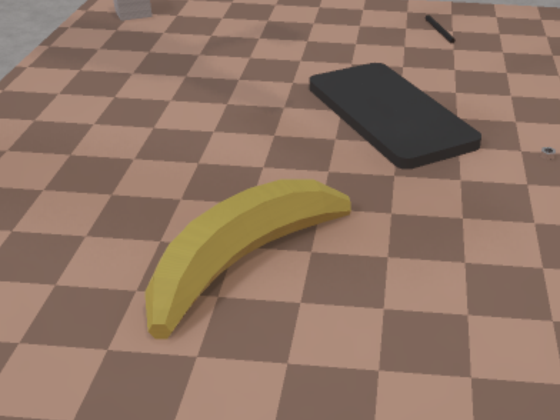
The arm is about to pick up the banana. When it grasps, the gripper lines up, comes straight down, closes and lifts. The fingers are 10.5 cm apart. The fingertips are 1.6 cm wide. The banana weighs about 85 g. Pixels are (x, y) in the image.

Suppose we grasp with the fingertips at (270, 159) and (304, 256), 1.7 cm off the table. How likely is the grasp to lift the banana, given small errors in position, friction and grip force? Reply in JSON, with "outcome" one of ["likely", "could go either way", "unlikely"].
{"outcome": "could go either way"}
